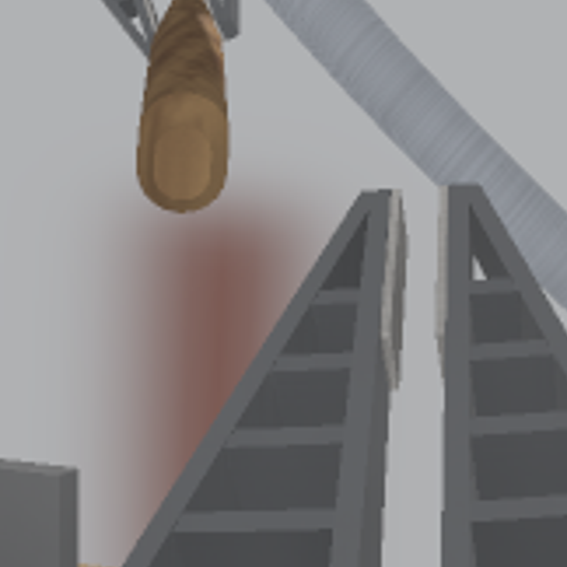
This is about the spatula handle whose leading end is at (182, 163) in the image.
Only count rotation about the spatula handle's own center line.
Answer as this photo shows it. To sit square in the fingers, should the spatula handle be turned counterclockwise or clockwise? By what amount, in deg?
counterclockwise, 28 deg
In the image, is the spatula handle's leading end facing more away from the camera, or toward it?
toward
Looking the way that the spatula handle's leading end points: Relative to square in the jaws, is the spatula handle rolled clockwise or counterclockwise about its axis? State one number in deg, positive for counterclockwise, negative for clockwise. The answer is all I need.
28
